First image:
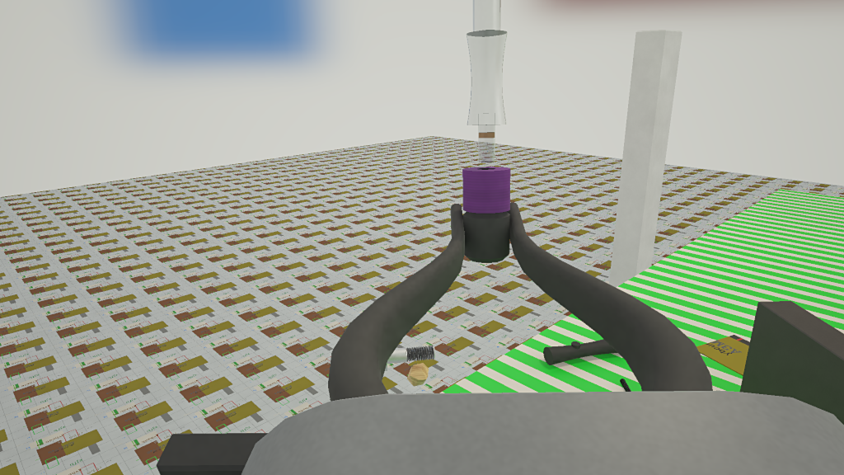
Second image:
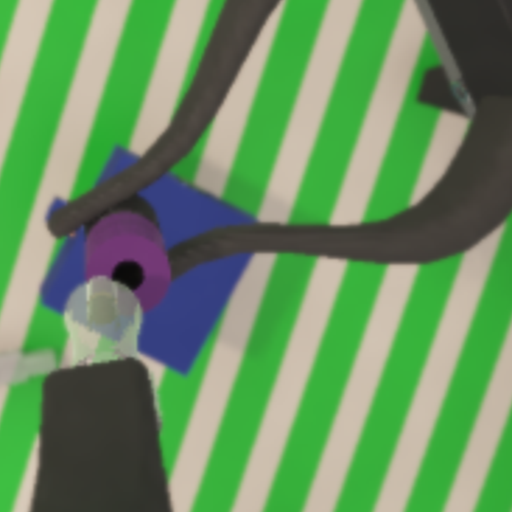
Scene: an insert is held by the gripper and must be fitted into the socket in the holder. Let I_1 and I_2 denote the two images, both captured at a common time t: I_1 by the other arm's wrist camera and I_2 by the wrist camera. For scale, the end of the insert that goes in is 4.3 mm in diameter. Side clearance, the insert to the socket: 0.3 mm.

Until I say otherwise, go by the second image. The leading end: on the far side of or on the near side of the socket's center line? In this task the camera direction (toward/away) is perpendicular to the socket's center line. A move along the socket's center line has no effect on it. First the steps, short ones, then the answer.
The second image: leading end at (101, 289), socket at (128, 275)
The first image: leading end at (486, 161), socket at (486, 168)
Let g be the gap along the axis, d the offset away from the second image's camera, and s the offset to the right in the second image
s ≈ -4.1 mm
In the second image it looks 1.4 mm out along the axis: 0.36 g + 0.93 d + 0.03 s = 1.4
In the first image it looks 1.9 mm out along the axis: 1.0 g + 0.02 d - 0.09 s = 1.9
Solving: g = 1.5 mm, d = 1.1 mm
Answer: Far side
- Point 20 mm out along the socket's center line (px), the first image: (486, 88)
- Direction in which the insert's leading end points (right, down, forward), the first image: [0.03, 0.98, 0.22]
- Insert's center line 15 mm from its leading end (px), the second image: (104, 332)
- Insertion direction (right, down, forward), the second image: [0.01, -0.18, 0.98]
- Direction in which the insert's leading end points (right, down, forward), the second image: [0.01, -0.18, 0.98]
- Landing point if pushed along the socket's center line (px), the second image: (100, 285)
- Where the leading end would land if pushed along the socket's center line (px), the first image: (486, 167)
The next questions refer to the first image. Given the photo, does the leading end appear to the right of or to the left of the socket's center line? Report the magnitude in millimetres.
0.1 mm right
